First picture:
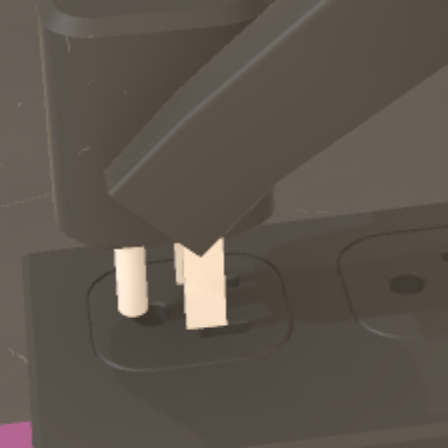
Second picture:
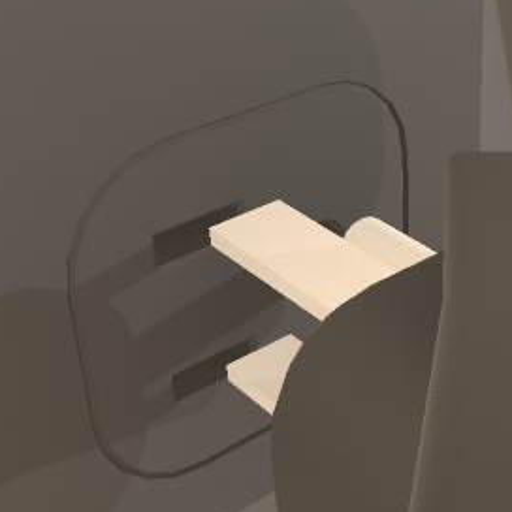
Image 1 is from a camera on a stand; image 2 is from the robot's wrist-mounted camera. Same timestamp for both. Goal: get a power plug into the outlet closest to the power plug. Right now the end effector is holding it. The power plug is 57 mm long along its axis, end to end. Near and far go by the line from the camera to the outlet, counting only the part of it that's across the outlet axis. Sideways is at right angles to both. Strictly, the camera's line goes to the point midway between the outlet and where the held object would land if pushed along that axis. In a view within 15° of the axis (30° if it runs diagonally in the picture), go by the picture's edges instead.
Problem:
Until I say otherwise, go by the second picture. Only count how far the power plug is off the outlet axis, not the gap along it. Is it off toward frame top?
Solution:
Yes
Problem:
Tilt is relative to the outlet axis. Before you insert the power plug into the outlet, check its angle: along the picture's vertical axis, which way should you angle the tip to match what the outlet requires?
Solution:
Down
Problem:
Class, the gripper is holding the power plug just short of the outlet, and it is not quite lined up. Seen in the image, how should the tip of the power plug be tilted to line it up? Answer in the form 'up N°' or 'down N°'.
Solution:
down 2°
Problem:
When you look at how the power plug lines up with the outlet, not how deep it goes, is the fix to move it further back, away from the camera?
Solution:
No
